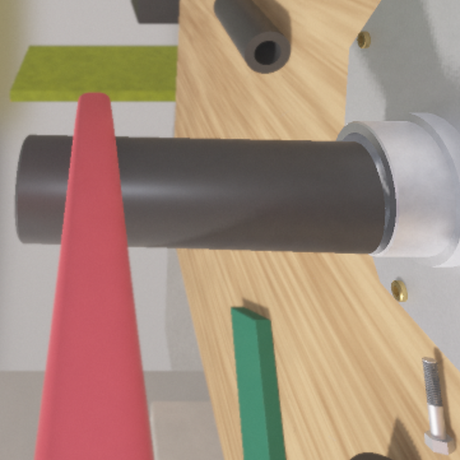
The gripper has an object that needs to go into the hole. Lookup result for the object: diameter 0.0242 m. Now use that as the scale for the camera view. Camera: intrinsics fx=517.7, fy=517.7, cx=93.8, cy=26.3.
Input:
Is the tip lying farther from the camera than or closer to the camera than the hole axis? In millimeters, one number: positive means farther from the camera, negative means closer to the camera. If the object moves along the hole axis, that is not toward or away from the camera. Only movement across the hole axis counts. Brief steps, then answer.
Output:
Tip at (357, 195), hole at (359, 186)
Gap along the axis ≈ 1.9 mm
Pushed straight in, it lands at (366, 195)
Its miss has a component of 4.7 px closer to the camera
Scale that way ≈ 2.16 px/mm
Offset = 4.7 / 2.16 = 2.2 mm
So: -2.2

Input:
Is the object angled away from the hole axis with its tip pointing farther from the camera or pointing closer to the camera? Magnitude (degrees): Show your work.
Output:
If it were straight, the object would be seen about 64° from end-on
It's seen about 66° from end-on
Its tail end leans 66 - 64 = 2° farther from the camera, so its tip points closer to the camera
So: 2 degrees closer

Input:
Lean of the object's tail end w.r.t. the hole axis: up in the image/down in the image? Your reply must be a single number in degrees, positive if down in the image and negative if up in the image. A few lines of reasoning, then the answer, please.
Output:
Tip at (357, 195)
50 mm back along its center line: (136, 190)
If it were straight, that would be at (136, 195)
The difference has a component of 5.6 px up in the image
At about 4.6 px/mm, that's 5.6 / 4.6 = 1.2 mm
Its tail end leans asin(1.2 / 50) = 1° that way, so its tip points down in the image
So: -1
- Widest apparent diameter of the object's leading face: 113 px
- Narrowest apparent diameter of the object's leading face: 47 px
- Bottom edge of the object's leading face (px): (364, 253)
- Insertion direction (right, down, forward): [1.00, 0.00, 0.00]
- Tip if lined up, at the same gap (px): (351, 186)
